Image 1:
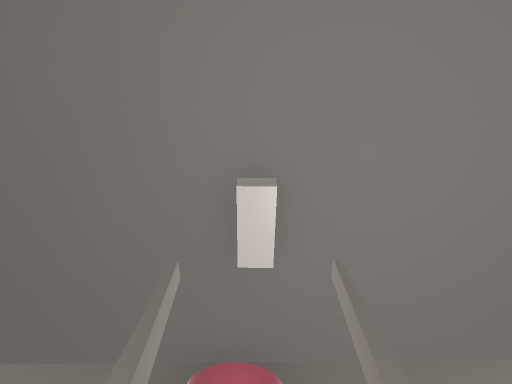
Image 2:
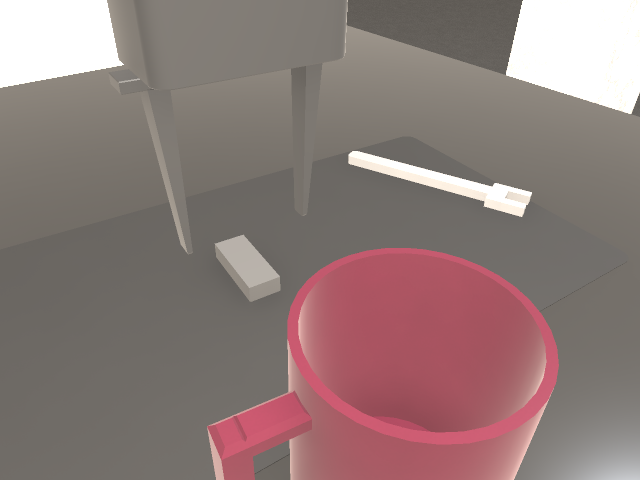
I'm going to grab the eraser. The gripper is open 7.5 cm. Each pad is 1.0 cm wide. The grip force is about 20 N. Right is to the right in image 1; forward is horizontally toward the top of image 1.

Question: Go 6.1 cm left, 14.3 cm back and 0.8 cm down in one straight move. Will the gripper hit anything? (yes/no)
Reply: yes
